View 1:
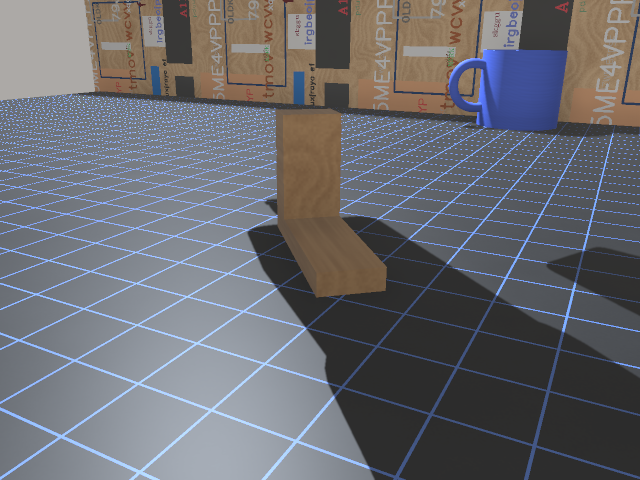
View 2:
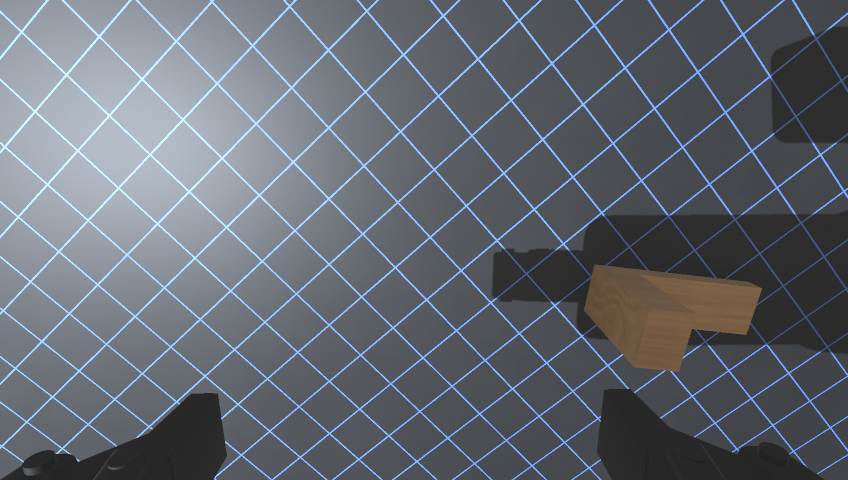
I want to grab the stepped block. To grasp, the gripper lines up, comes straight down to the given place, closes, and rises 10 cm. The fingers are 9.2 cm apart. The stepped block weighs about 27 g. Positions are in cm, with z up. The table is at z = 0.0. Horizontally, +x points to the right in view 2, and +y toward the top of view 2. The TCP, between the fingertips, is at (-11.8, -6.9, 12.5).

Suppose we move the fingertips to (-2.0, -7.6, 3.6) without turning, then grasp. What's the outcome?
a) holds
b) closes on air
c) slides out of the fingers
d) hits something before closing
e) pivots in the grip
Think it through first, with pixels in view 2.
Open fingertips: (531, 304) and (736, 302)
Their height above the table: 3.6 cm
Way in: clear.
The fingers overlap it by 2.1 cm from their tips.
Width at the pads: 1.9 cm
Once gripped, the pads press on it head-on.
Weight: about 27 g
Center of mass: (653, 307), 1.7 cm horizontally from the middle of where it's gripped
The pads can hold that.
Answer: a

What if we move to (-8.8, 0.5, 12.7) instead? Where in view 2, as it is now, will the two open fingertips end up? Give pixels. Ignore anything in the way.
(331, 106) and (800, 105)

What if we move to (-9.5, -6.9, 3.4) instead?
(364, 287) and (569, 286)

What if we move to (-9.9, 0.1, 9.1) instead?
(317, 126) and (646, 124)
